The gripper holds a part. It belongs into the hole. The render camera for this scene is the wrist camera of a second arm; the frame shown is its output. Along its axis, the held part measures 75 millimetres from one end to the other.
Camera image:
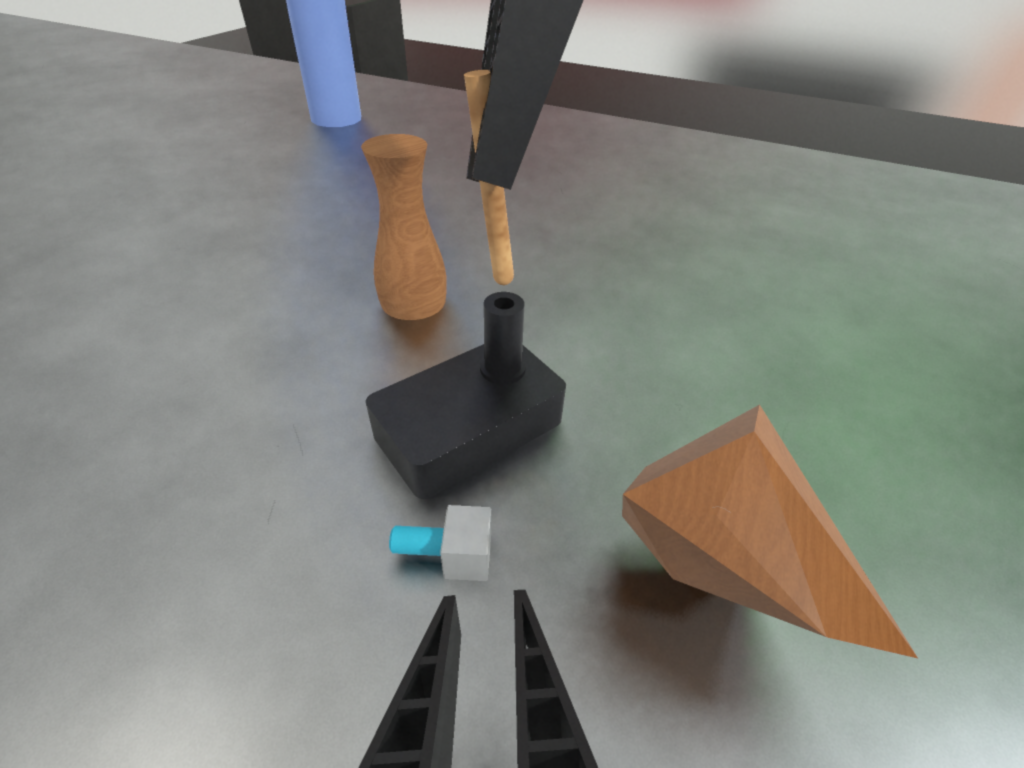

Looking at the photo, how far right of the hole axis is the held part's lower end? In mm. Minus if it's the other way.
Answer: 0.0

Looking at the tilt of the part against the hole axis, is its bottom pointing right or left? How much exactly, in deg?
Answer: Right, 7°

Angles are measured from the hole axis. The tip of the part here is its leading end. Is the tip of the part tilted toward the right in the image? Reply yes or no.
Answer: yes

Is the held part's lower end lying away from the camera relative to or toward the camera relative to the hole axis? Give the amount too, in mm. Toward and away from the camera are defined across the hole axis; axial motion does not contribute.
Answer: 0.0 mm

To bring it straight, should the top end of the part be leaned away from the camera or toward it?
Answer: Lean it 2 degrees toward the camera.

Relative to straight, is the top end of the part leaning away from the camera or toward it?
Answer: It leans 2 degrees away from the camera.
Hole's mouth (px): x=504, y=303
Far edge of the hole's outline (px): x=504, y=297
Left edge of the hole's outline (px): x=493, y=303
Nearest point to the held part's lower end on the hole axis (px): x=504, y=283
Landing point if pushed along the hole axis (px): x=504, y=303
